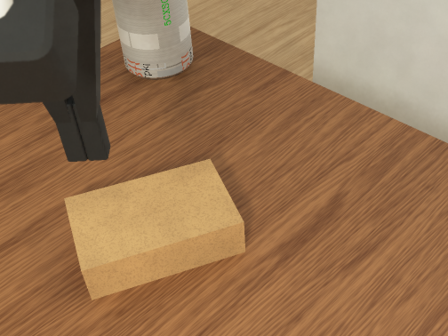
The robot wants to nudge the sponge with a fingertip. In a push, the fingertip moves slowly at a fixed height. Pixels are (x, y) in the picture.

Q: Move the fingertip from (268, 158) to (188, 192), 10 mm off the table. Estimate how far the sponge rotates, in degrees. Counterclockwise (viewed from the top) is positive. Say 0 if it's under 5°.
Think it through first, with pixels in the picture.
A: In the picture, it goes mostly left.
The center of mass is at (154, 225). Projected to the push's height, it's at (155, 230).
The push's line passes above the center of mass.
Pushing left, above the center of mass, turns it counterclockwise.
Answer: 11
